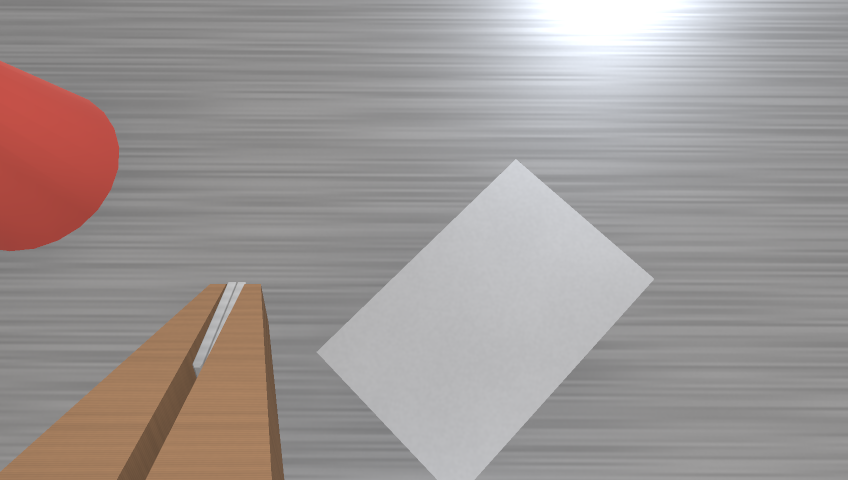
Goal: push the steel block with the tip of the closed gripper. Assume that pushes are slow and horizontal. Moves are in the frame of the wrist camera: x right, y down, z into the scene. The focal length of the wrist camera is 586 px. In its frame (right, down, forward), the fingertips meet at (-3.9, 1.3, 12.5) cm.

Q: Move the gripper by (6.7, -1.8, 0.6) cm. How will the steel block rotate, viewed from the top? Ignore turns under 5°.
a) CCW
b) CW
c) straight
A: b
